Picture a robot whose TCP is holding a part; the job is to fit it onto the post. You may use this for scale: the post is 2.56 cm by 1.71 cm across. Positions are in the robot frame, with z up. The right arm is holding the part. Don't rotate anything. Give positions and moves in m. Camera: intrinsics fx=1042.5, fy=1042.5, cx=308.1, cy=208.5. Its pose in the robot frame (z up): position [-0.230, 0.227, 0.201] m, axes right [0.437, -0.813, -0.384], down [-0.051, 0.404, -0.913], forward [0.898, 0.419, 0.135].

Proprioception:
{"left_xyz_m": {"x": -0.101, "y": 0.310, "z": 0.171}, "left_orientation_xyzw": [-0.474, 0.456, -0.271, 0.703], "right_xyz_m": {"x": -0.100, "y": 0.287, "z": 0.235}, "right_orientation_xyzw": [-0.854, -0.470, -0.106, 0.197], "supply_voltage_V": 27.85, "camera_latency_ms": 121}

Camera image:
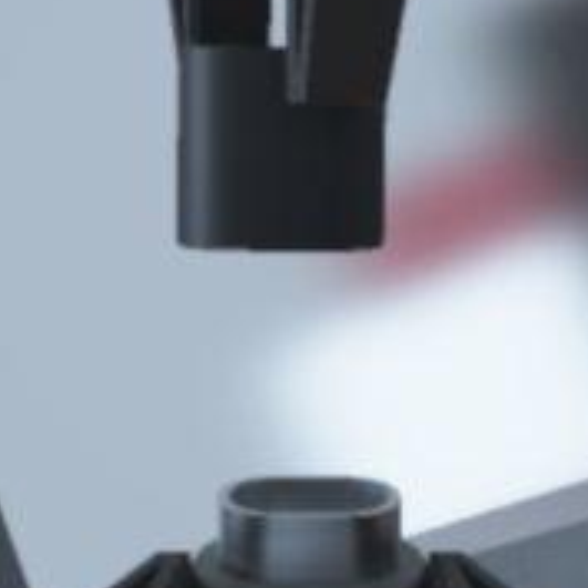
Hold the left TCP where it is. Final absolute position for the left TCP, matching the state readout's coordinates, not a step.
{"x": -0.101, "y": 0.310, "z": 0.171}
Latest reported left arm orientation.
[-0.474, 0.456, -0.271, 0.703]
